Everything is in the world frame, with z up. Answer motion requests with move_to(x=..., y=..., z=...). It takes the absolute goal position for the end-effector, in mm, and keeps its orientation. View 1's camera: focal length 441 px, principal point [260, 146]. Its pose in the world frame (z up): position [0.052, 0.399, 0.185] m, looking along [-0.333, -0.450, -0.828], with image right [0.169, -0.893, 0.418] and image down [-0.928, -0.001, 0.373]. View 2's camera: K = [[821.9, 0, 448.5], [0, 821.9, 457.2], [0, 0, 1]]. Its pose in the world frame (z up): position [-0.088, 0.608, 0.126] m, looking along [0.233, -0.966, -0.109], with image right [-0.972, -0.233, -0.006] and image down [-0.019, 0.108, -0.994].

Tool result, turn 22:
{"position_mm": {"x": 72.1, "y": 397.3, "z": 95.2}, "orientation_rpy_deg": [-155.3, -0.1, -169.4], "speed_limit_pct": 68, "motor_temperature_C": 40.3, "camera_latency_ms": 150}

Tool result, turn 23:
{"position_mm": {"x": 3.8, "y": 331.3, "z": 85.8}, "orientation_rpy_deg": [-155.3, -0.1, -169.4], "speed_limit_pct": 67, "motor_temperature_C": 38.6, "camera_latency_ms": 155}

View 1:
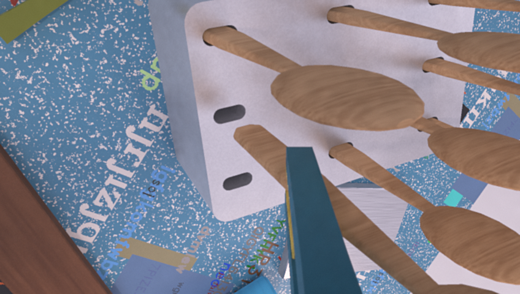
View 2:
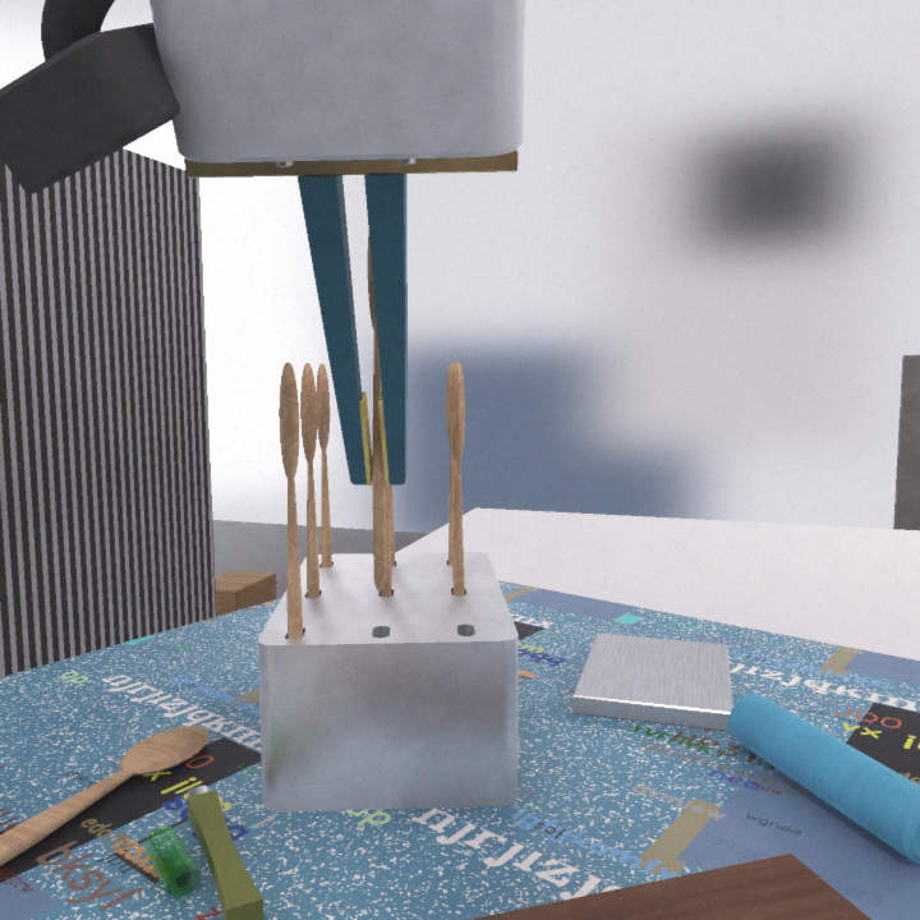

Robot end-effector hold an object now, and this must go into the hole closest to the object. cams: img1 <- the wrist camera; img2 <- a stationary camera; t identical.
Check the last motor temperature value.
38.6 C
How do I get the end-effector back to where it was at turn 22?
move_to(x=72.1, y=397.3, z=95.2)
